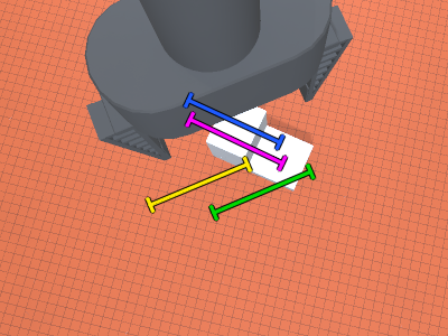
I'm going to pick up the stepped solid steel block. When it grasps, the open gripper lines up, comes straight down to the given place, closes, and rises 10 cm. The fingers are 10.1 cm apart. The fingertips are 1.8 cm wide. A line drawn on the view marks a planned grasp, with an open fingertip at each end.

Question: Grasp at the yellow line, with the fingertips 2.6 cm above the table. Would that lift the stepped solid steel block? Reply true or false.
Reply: false
